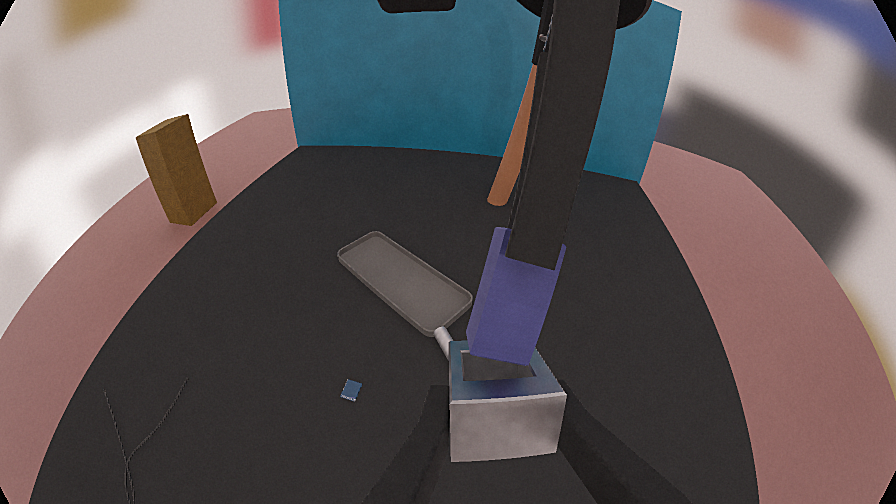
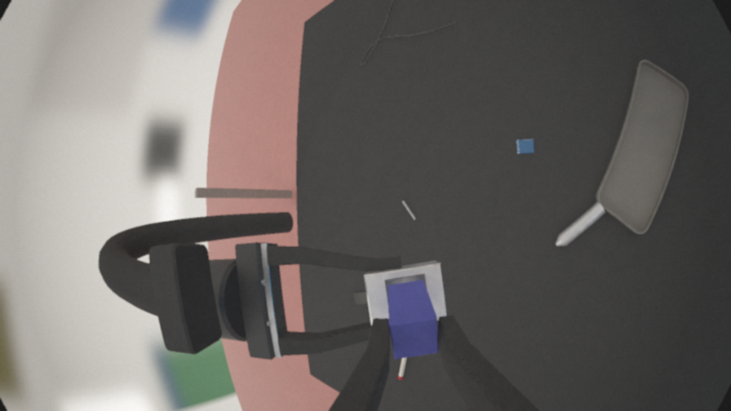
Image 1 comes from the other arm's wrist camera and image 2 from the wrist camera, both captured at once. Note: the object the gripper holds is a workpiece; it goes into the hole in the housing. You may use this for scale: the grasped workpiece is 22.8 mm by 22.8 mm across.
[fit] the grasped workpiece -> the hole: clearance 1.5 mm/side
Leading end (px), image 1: [494, 349]
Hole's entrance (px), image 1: [495, 362]
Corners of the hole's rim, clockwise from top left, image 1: [461, 351], [519, 348], [534, 375], [465, 380]
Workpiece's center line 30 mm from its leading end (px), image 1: [516, 277]
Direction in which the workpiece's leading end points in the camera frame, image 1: [-0.25, 0.96, 0.11]
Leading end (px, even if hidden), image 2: [407, 297]
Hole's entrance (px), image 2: [407, 296]
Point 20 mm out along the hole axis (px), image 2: [408, 302]
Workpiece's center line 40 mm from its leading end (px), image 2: [413, 332]
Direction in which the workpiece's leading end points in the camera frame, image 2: [0.08, -0.13, 0.99]
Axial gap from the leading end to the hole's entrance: 6.3 mm
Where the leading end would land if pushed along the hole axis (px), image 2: [407, 295]
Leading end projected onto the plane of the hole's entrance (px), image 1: [494, 363]

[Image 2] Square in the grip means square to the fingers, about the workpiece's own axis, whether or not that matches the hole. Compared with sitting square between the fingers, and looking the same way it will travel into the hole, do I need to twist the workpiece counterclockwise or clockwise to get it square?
clockwise

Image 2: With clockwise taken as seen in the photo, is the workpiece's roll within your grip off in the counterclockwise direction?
Yes

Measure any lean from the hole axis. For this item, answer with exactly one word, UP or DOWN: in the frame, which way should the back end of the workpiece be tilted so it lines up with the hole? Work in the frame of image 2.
UP

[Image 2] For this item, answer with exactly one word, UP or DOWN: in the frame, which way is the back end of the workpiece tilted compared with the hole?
DOWN

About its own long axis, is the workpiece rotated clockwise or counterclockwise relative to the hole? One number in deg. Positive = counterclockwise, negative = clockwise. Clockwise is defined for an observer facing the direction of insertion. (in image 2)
0.0

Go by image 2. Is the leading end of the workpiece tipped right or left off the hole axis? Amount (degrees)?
Left, 3.0°

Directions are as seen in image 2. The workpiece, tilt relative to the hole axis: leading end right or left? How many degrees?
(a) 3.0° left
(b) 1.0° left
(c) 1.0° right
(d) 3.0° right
a
